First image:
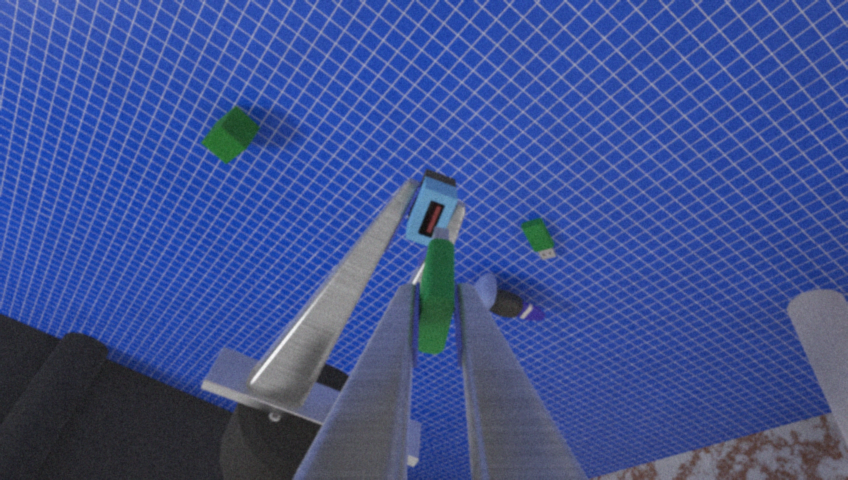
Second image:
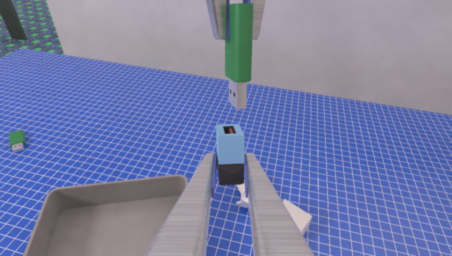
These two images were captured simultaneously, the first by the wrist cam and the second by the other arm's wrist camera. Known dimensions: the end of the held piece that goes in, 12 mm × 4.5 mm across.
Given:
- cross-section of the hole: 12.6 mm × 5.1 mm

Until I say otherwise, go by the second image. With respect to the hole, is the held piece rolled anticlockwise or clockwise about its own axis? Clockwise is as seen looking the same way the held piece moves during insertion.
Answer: anticlockwise
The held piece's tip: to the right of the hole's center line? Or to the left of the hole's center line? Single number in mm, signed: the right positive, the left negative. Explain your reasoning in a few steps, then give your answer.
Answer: Tip at (237, 105), hole at (229, 129)
Gap along the axis ≈ 11.9 mm
Pushed straight in, it lands at (237, 130)
Its miss has a component of 8.1 px to the right
Scale that way ≈ 2.18 px/mm
Offset = 8.1 / 2.18 = 3.7 mm
So: +3.7
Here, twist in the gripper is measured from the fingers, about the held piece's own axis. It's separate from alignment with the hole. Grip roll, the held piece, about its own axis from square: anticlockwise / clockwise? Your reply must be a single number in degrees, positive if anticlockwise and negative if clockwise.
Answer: -11
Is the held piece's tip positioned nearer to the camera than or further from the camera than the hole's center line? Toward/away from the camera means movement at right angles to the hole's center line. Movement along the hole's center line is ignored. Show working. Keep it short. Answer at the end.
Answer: The second image: tip at (237, 105), hole at (229, 129)
The first image: tip at (438, 244), hole at (431, 219)
Let g be the gap along the axis, d the offset away from the second image's camera, and s the offset to the right in the second image
s ≈ 3.7 mm
In the second image it looks 10.8 mm out along the axis: 0.96 g + 0.28 d = 10.8
In the first image it looks 7.6 mm out along the axis: 0.36 g - 0.84 d + 0.41 s = 7.6
Solving: g = 11.9 mm, d = -2.2 mm
So: nearer
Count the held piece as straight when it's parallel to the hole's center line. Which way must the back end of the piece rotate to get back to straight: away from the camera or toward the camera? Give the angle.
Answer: Away from the camera, 5°
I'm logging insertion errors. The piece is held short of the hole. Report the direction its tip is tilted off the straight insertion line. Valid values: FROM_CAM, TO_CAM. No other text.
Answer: FROM_CAM
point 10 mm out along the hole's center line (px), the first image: (431, 231)
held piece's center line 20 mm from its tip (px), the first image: (436, 279)
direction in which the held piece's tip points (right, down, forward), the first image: [0.05, -0.48, 0.88]
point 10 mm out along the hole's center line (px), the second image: (229, 108)
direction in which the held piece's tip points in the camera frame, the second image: [0.00, 0.93, 0.37]
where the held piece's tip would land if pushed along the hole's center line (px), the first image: (438, 229)
